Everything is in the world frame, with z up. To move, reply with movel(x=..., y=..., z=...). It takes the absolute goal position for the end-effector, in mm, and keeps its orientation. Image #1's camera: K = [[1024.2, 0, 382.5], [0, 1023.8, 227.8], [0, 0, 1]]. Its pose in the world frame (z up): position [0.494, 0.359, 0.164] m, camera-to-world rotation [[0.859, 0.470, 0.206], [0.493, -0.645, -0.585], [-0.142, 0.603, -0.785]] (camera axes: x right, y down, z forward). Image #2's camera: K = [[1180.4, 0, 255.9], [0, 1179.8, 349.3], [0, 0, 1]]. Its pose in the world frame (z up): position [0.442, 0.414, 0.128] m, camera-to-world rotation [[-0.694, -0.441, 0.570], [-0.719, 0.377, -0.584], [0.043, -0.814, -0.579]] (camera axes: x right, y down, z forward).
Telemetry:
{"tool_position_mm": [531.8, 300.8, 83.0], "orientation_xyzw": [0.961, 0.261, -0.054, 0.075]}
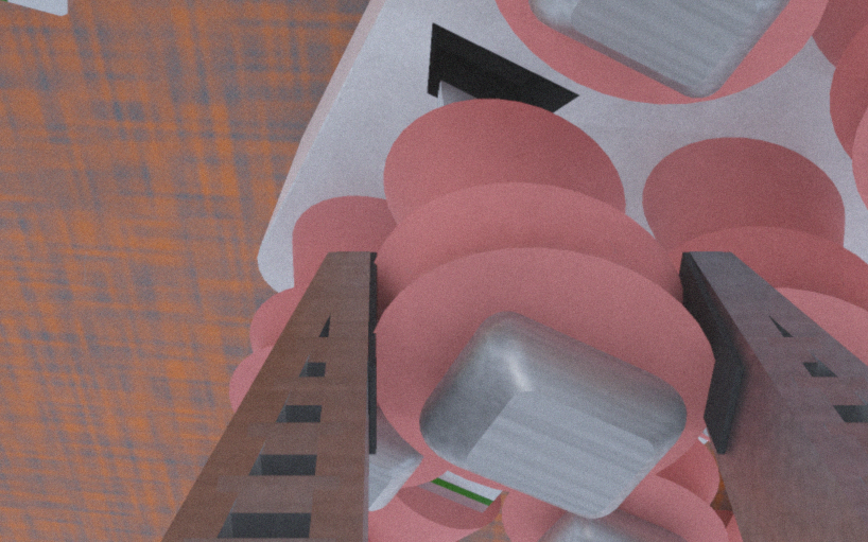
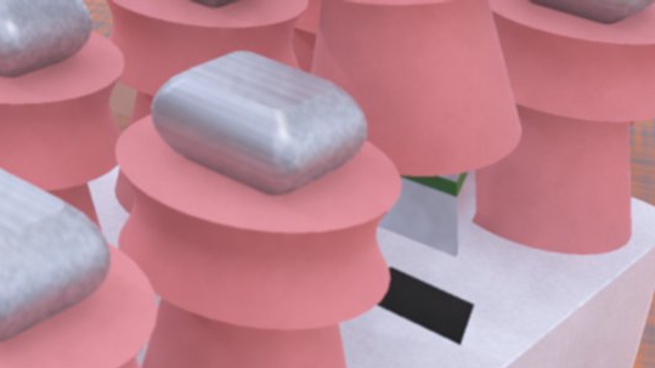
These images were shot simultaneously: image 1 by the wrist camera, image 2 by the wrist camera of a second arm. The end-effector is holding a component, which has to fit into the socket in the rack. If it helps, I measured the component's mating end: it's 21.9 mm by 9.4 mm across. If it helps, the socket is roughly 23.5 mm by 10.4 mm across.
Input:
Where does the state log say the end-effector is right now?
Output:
[531.8, 300.8, 83.0]
